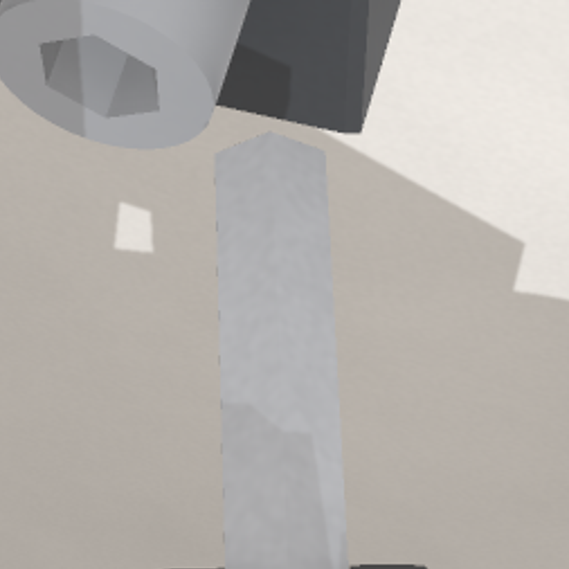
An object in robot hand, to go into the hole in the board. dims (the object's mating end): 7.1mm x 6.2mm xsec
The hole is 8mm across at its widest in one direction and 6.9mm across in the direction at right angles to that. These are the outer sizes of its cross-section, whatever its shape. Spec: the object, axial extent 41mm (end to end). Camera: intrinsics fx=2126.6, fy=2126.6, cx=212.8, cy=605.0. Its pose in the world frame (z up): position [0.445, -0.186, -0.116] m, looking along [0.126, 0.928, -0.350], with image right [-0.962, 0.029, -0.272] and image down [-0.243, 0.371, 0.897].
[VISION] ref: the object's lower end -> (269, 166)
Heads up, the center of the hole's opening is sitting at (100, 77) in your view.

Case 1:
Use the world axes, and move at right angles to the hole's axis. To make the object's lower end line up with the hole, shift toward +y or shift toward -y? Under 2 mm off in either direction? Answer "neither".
neither
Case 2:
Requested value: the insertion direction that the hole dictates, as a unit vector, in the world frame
[0.00, 0.00, -1.00]
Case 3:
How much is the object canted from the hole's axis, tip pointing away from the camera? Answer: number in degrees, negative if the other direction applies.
9
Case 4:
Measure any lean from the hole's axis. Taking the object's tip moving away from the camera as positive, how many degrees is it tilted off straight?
9°
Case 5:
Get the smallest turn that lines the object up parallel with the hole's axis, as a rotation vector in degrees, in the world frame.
[-6, 17, 0]
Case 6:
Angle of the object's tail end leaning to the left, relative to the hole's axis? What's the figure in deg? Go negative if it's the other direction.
-15
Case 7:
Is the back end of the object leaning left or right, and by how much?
Right, 15°
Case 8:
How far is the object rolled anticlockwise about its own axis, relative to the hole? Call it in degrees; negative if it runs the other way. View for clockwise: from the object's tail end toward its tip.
0
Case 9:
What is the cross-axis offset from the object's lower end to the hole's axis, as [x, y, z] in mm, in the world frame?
[10.8, -0.7, 0.0]
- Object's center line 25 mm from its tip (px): (284, 554)
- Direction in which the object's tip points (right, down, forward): [-0.02, -0.89, 0.46]
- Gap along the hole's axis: 2.9 mm
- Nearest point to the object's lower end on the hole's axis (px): (85, 118)
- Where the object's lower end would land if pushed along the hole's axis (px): (282, 125)
